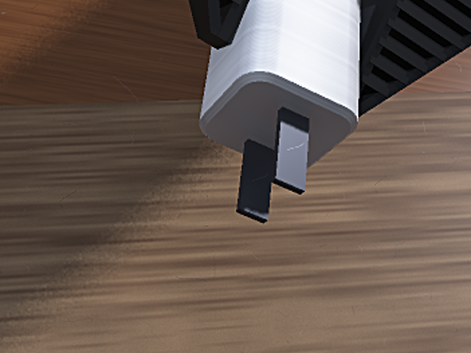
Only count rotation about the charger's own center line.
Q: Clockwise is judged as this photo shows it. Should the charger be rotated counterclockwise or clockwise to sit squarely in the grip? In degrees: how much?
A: Clockwise, 6°
